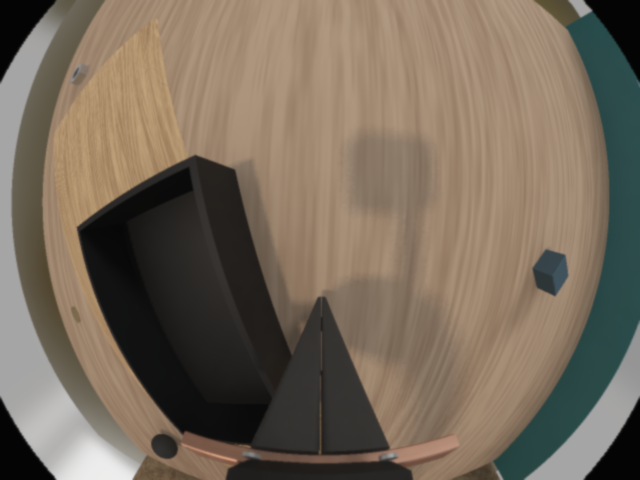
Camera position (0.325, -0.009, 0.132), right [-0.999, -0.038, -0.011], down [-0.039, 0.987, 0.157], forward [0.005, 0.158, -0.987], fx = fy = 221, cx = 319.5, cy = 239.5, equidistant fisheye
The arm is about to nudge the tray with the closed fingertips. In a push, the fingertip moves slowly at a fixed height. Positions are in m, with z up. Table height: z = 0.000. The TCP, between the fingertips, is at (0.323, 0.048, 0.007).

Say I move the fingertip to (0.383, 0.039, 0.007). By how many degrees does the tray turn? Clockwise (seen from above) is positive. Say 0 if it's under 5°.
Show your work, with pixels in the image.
The push goes from (321, 299) to (226, 279).
In the image, it goes mostly left.
The center of mass is at (194, 331). Projected to the push's height, it's at (199, 325).
The push's line passes above the center of mass.
Pushing left, above the center of mass, turns it counterclockwise.
Answer: -14

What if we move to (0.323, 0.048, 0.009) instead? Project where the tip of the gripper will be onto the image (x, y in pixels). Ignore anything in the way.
(321, 301)

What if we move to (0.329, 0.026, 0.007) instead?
(313, 264)

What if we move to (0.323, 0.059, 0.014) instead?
(320, 321)
